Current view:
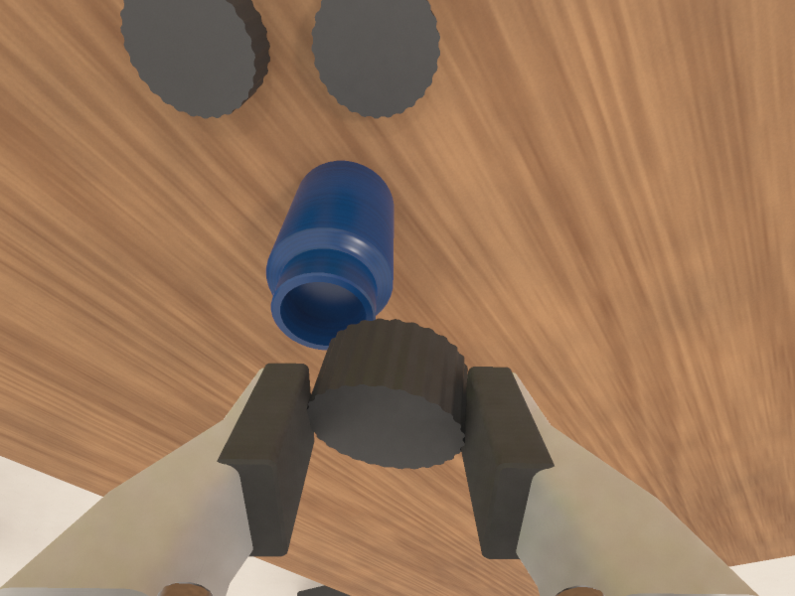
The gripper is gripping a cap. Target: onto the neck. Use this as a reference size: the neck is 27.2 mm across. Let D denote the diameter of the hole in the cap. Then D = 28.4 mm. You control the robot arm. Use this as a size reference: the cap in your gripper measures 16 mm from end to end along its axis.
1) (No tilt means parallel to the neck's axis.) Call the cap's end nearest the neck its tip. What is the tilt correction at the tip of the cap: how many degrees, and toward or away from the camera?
5° away from the camera

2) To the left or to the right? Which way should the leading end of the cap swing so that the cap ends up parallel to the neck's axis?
left

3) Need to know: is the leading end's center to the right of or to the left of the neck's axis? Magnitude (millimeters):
right, 19.1 mm

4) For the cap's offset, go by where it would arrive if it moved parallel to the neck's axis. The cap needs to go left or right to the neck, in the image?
Left
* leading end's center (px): [396, 367]
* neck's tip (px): [323, 315]
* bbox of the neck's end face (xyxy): [272, 276, 373, 350]
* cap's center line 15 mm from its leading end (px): [384, 425]
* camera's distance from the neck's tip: 10.9 cm
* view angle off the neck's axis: 43 deg
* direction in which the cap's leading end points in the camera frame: [0.16, -0.69, 0.71]
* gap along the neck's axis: 16.2 mm
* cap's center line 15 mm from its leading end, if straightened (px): [396, 423]
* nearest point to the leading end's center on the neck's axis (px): [313, 362]
